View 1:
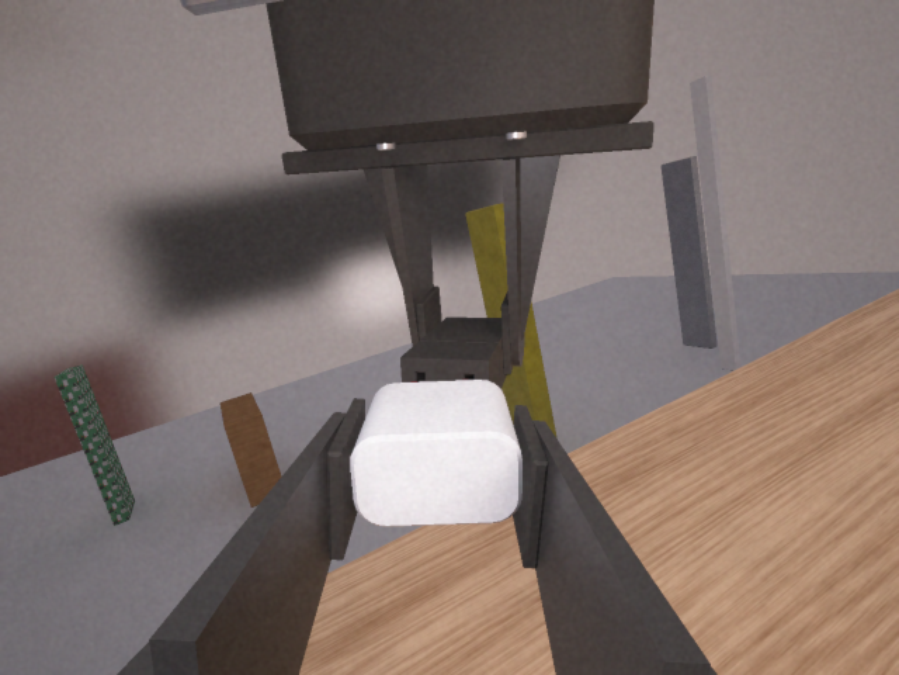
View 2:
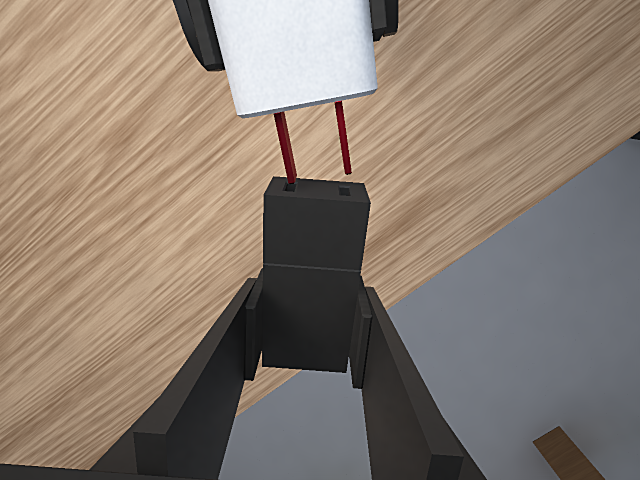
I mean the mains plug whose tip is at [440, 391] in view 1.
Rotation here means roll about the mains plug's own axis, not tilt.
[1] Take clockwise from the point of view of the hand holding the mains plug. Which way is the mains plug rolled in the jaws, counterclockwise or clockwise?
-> Counterclockwise
